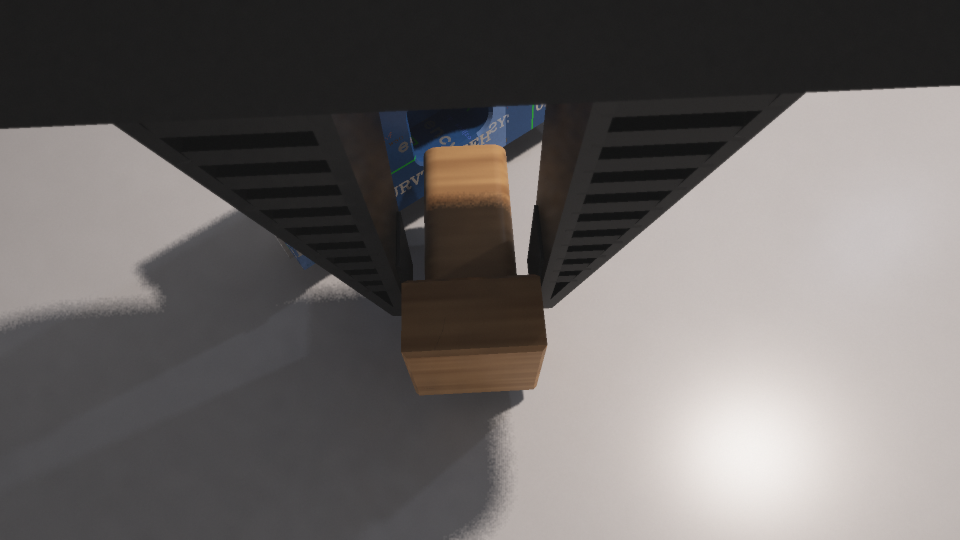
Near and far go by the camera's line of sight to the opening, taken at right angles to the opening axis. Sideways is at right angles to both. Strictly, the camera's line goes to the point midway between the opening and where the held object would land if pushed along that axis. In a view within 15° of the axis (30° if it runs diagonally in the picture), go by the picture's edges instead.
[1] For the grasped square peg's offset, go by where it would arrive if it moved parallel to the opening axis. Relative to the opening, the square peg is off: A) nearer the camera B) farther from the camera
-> B
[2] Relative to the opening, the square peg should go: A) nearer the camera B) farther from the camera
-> A
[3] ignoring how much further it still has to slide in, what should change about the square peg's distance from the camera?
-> make it closer
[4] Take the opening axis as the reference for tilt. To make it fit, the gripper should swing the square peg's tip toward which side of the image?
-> Left
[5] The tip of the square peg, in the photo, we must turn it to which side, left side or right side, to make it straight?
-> left
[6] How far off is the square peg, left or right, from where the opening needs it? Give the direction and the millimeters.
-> 7.5 mm left
